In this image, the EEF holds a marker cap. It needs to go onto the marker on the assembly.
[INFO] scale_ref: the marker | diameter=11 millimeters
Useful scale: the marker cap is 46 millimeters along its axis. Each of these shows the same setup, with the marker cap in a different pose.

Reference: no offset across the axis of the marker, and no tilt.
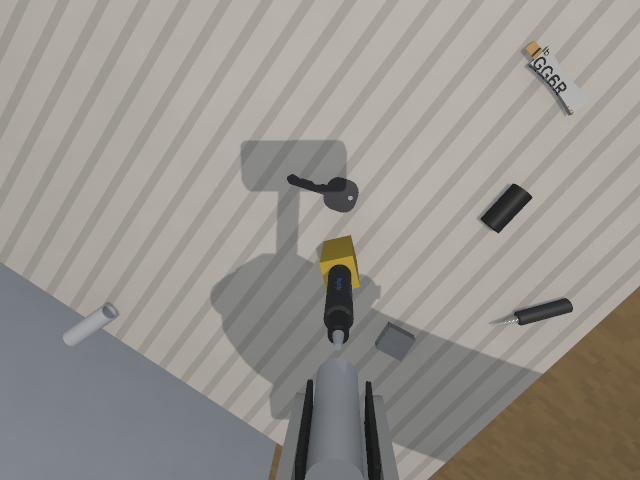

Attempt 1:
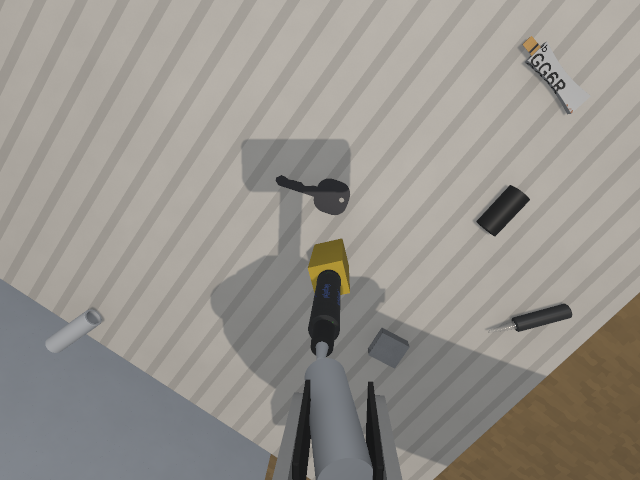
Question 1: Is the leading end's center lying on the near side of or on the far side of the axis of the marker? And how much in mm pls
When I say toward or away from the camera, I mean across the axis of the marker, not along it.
0.3 mm to the near side

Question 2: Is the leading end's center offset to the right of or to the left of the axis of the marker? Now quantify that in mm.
2.2 mm right
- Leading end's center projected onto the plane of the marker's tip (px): (326, 360)

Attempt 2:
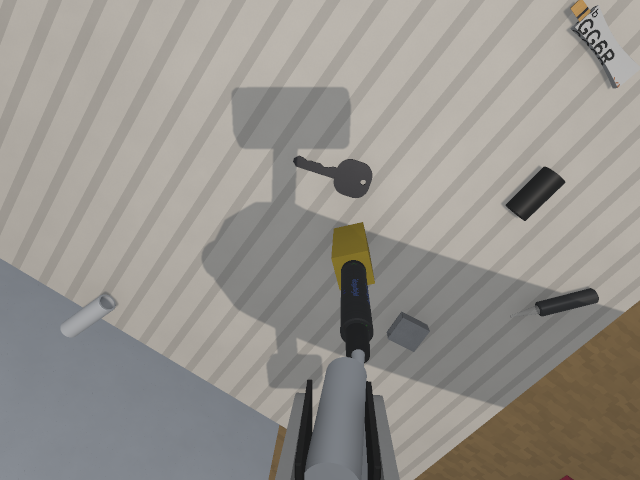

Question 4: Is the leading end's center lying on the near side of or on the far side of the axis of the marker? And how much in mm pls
1.4 mm to the near side

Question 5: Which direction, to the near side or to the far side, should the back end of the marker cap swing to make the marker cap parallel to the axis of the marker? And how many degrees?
3.7° to the far side

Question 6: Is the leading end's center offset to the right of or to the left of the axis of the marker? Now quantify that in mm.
4.9 mm left
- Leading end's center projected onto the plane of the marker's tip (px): (346, 369)

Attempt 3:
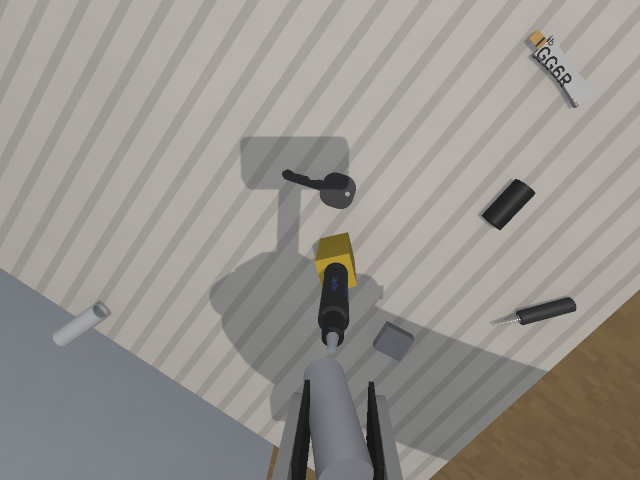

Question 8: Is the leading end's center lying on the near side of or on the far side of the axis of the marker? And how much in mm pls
2.9 mm to the far side

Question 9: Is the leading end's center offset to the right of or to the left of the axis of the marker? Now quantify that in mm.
2.5 mm left
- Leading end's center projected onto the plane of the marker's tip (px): (325, 356)

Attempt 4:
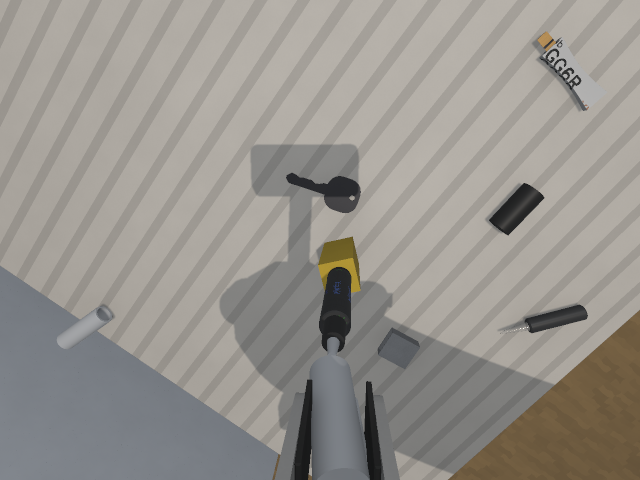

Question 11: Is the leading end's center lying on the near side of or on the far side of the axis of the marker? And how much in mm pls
1.5 mm to the far side

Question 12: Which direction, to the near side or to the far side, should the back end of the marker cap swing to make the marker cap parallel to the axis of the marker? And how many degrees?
5.1° to the near side

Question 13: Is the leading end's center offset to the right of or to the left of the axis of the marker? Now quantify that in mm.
0.2 mm left
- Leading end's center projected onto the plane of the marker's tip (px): (331, 359)

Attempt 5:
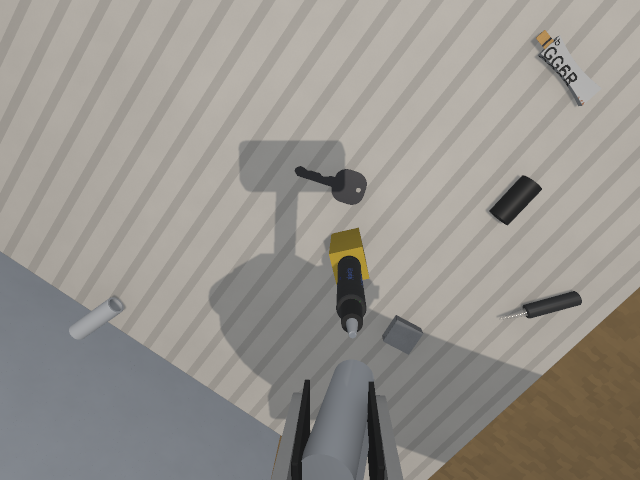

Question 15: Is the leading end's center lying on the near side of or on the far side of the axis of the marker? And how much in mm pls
6.1 mm to the far side

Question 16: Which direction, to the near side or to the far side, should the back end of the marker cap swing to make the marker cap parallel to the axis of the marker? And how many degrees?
2.0° to the far side
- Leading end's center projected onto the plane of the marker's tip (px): (352, 347)

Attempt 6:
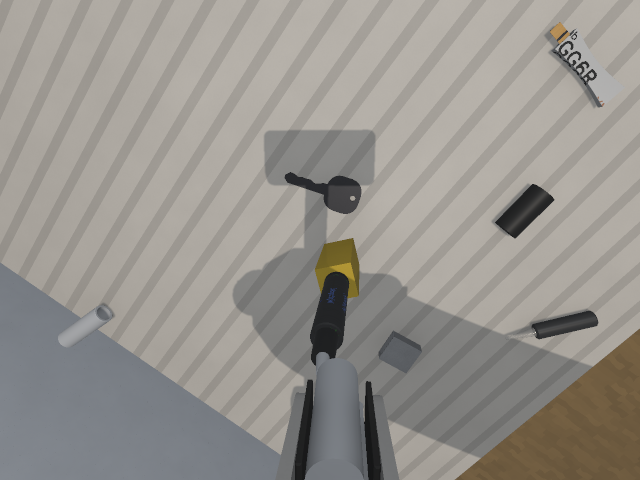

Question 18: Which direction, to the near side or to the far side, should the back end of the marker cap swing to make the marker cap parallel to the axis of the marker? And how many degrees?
1.3° to the far side

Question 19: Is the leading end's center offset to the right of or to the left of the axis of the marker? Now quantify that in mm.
6.6 mm right
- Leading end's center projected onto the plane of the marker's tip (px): (337, 374)

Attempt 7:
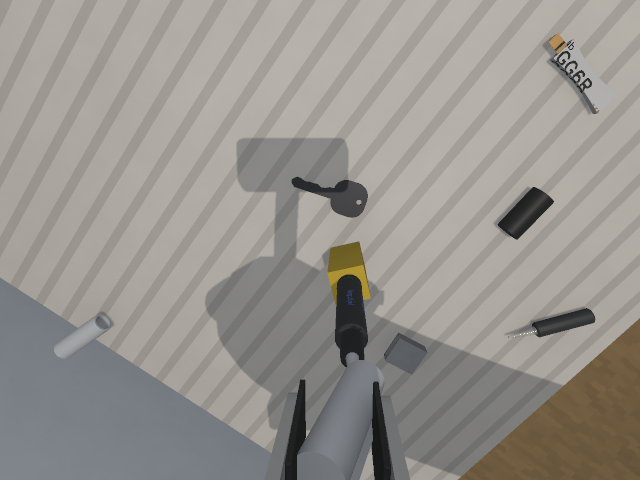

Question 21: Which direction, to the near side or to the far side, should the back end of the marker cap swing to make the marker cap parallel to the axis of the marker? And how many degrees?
2.1° to the far side

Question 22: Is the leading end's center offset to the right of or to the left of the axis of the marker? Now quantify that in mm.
4.2 mm right
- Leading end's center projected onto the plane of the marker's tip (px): (364, 372)
